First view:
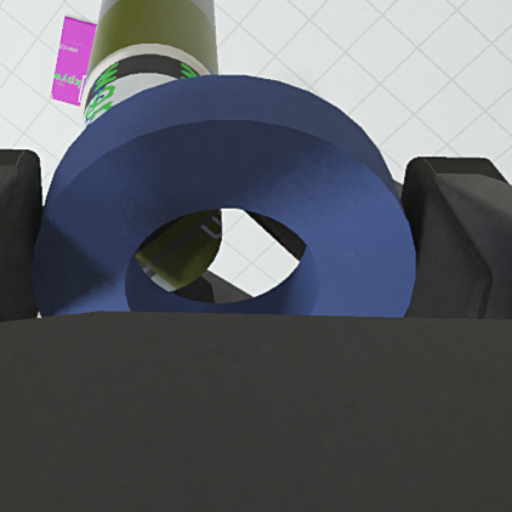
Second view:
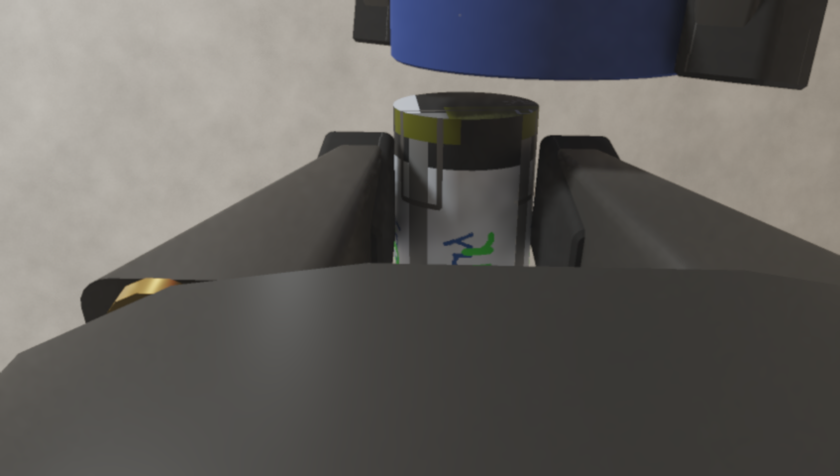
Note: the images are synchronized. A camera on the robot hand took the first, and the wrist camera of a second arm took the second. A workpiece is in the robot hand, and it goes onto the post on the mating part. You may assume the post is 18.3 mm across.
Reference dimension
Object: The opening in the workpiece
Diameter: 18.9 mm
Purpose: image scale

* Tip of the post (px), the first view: [142, 233]
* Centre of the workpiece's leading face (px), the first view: [219, 235]
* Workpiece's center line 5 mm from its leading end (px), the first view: [220, 264]
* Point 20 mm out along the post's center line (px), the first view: [133, 355]
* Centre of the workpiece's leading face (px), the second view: [544, 56]
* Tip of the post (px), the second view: [465, 104]
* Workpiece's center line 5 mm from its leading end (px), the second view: [547, 13]
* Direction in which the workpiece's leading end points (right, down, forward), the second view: [0.00, 0.93, 0.37]
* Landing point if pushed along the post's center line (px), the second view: [541, 107]
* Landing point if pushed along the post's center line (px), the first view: [217, 202]
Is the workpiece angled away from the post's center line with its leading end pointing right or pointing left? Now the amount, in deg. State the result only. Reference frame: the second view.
0°
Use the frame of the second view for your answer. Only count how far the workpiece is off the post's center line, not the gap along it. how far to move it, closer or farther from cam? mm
farther, 1.2 mm
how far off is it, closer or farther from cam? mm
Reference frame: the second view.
closer, 1.2 mm
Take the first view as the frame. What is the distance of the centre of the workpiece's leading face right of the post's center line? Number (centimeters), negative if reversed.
0.84
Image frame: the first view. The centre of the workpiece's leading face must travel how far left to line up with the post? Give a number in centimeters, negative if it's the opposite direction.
0.84
